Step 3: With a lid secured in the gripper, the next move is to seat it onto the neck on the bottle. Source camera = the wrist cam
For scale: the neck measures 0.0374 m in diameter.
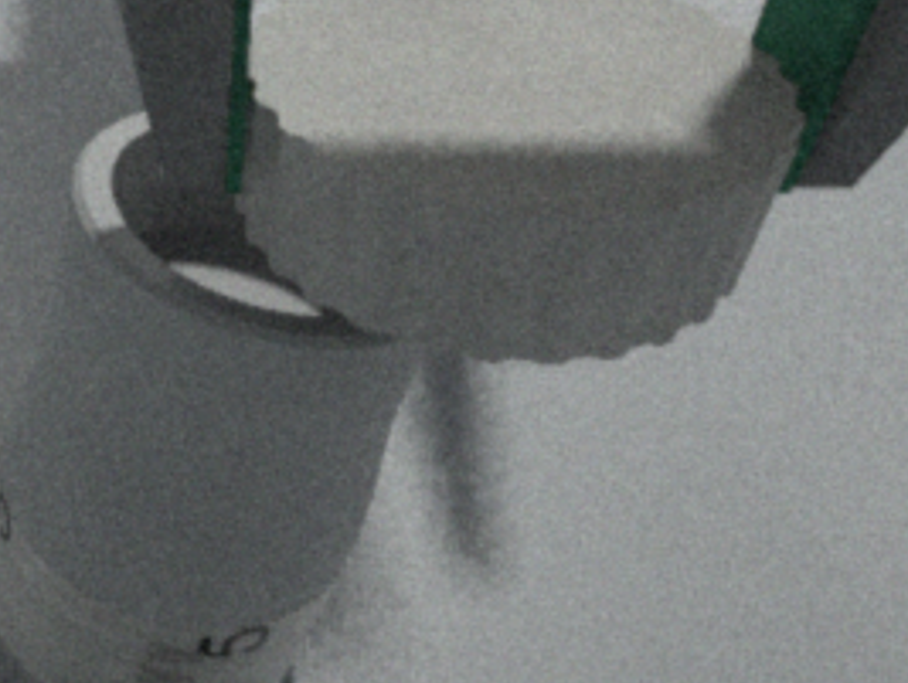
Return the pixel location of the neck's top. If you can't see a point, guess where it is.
(271, 207)
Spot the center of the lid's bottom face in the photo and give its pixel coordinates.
(480, 200)
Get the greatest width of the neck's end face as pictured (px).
387
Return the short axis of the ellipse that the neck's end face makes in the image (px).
207
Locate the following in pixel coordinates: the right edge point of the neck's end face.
(453, 277)
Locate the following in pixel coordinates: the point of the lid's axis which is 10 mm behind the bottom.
(504, 95)
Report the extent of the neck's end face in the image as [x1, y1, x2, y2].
[82, 104, 455, 335]
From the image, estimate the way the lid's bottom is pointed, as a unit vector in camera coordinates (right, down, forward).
[0.00, 0.74, 0.67]
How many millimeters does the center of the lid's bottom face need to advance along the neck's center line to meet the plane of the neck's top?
8.8 mm
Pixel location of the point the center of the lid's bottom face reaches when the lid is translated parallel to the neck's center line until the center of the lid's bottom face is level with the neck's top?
(442, 279)
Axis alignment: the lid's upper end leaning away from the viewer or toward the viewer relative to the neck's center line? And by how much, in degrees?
4.4° toward
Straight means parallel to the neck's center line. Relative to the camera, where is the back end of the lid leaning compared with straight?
Toward the camera
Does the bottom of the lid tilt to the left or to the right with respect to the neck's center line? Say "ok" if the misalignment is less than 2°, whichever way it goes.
right
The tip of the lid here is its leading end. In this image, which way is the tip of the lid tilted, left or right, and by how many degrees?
Right, 11.5 degrees
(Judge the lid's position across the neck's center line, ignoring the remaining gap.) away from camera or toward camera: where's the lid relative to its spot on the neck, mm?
toward camera, 1.0 mm
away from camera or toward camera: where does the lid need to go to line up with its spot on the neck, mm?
away from camera, 1.0 mm
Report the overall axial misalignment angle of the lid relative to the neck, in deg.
12.3
